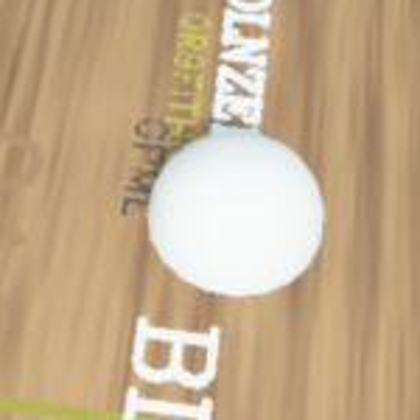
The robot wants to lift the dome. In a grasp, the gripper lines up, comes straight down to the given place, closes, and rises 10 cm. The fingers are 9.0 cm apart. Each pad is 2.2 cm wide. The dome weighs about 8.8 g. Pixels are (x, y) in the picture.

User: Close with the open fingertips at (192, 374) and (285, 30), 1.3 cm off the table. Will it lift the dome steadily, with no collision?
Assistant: No.
